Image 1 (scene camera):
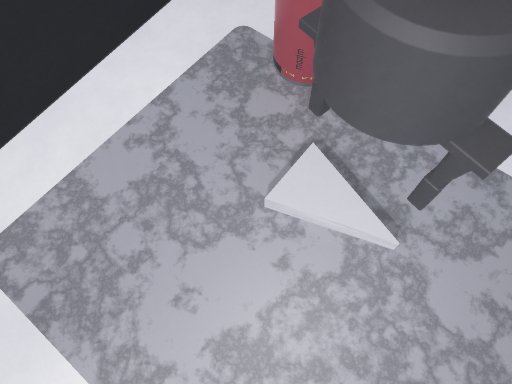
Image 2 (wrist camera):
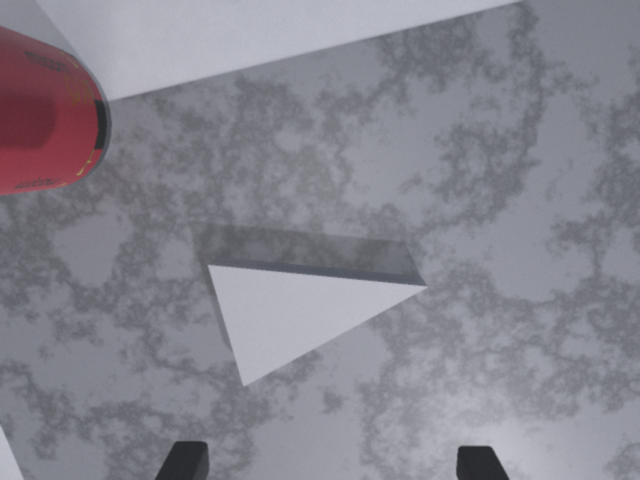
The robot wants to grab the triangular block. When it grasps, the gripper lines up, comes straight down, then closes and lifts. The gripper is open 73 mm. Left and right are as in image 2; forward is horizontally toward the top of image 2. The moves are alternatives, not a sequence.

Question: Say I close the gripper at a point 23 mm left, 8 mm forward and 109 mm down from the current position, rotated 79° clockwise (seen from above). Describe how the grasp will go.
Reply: It's held firmly, and lifts cleanly.

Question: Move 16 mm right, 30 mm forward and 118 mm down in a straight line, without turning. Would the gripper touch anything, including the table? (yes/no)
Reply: yes
